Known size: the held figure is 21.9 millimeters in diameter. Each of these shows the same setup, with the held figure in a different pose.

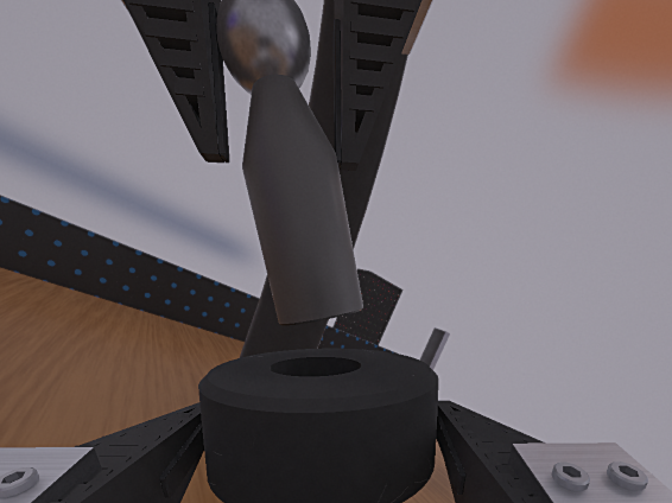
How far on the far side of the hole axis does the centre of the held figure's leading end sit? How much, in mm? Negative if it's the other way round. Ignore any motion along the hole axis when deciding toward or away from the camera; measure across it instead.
4

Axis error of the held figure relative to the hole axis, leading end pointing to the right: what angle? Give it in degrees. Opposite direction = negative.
10
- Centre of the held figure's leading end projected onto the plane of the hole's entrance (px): [322, 362]

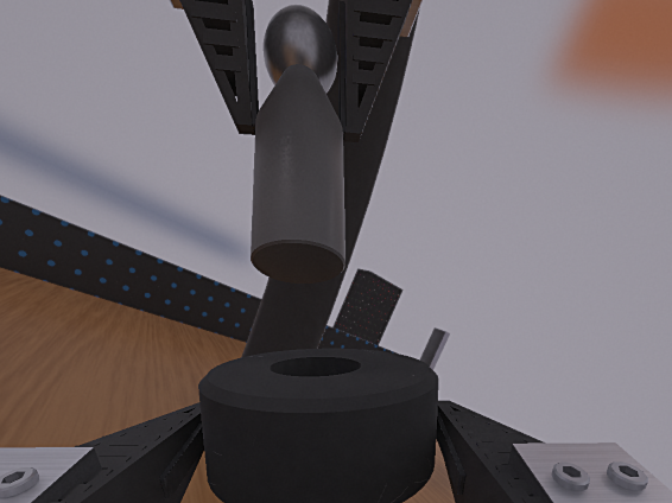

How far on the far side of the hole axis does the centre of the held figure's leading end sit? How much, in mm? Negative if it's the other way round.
0

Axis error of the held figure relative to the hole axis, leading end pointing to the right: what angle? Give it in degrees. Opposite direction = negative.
-2
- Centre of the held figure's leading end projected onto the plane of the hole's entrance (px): [302, 365]

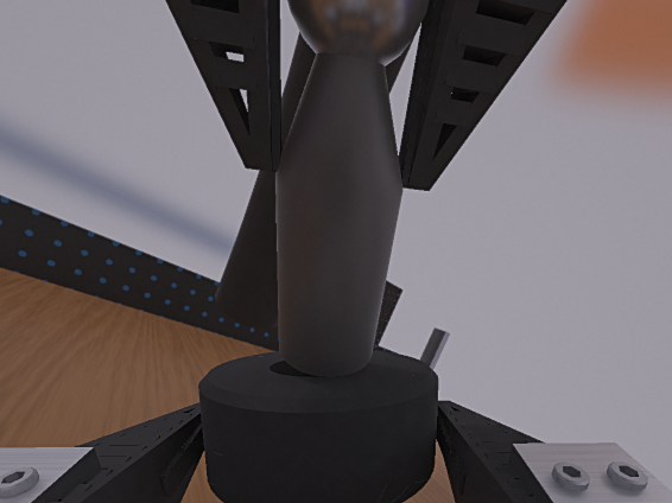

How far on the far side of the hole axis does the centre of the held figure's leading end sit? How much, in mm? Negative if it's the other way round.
-4

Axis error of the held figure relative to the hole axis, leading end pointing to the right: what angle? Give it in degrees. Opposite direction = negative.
-4
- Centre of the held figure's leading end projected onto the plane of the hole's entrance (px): [326, 368]

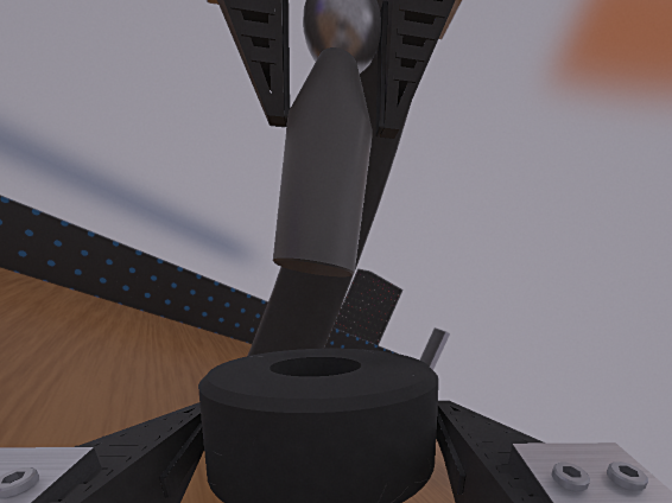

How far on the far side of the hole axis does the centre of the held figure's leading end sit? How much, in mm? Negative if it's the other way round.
11

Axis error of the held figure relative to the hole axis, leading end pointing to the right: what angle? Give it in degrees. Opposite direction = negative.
-8
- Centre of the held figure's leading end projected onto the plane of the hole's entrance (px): [316, 357]

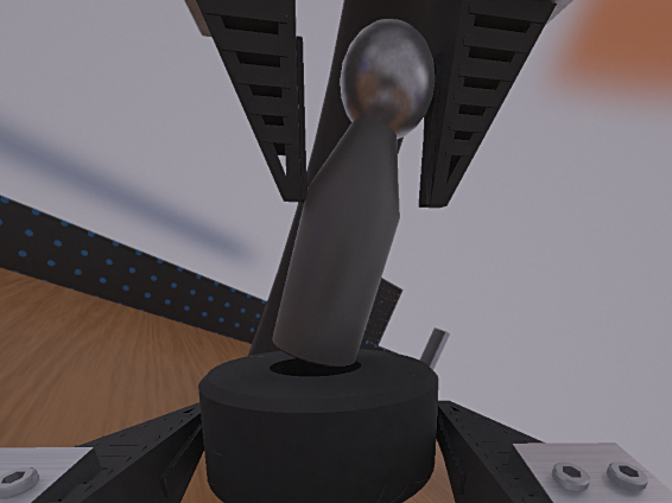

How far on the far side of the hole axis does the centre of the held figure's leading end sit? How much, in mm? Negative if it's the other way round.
3

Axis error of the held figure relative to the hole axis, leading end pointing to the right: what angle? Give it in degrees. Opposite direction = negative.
-16
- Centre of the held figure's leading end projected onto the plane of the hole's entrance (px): [314, 362]

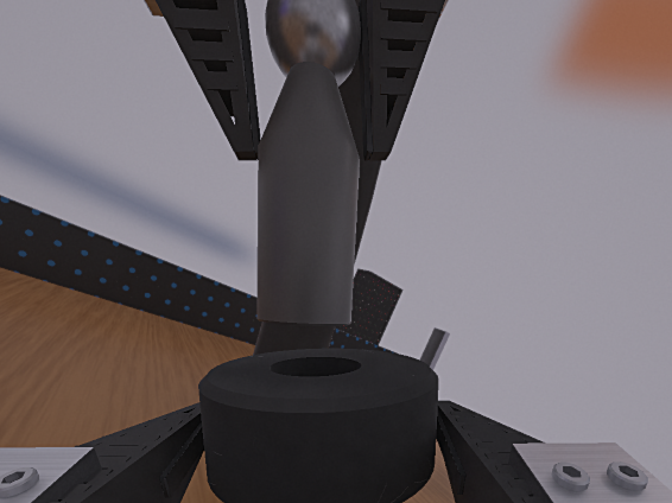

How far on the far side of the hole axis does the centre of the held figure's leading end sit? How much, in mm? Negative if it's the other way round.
-2

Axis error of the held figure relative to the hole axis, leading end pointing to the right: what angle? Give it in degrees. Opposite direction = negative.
-4
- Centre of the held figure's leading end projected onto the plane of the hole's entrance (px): [306, 367]

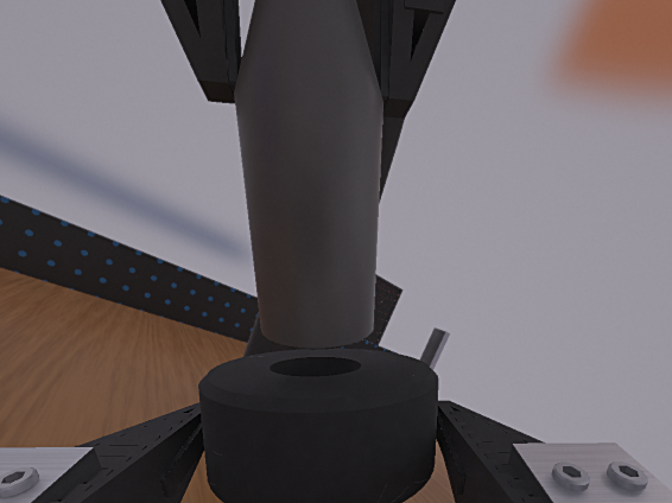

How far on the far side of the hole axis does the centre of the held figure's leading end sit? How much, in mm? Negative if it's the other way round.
-16

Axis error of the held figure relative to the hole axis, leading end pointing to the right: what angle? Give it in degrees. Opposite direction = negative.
1
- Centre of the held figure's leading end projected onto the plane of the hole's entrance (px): [319, 381]

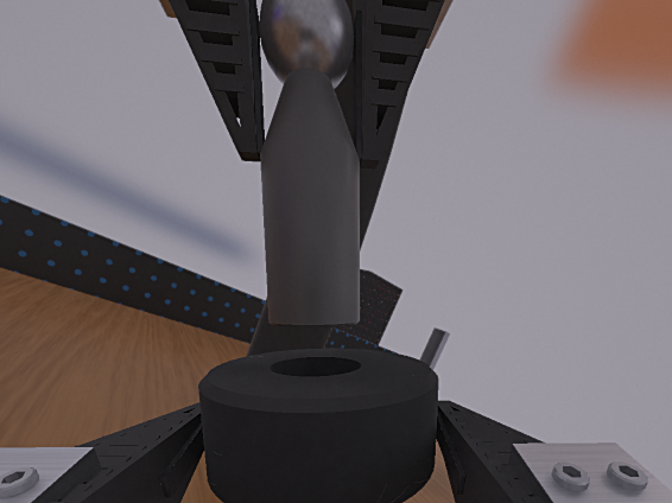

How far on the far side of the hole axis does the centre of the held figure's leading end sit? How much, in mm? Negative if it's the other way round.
0

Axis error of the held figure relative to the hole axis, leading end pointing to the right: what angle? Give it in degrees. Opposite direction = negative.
0
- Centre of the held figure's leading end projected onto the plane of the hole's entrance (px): [316, 365]
